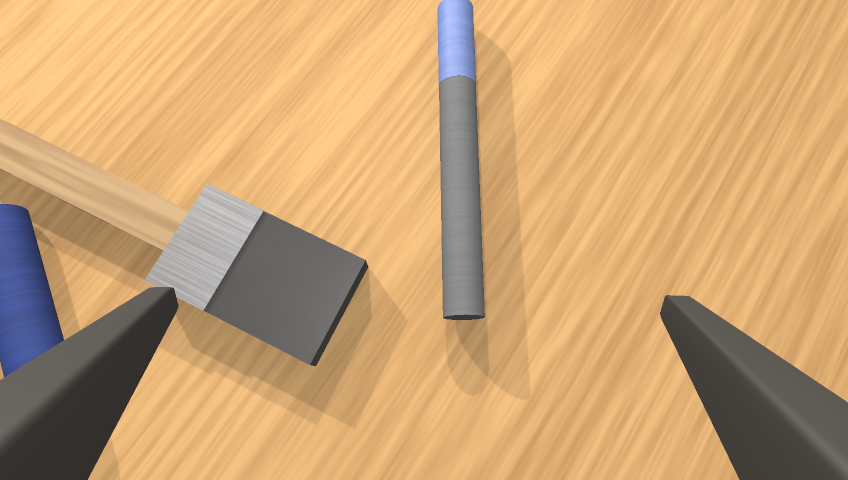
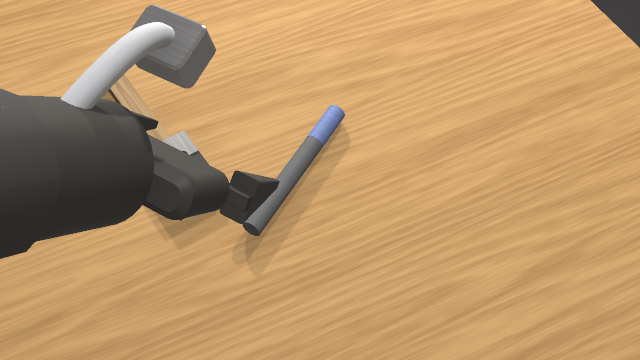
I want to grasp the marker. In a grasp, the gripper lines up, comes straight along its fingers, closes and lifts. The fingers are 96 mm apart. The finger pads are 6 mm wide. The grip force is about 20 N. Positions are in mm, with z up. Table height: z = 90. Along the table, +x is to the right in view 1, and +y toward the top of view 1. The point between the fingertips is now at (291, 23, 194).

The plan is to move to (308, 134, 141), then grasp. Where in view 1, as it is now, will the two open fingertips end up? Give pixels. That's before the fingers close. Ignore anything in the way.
(331, 10) and (600, 15)

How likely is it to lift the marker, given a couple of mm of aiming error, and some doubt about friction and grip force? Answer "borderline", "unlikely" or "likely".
unlikely
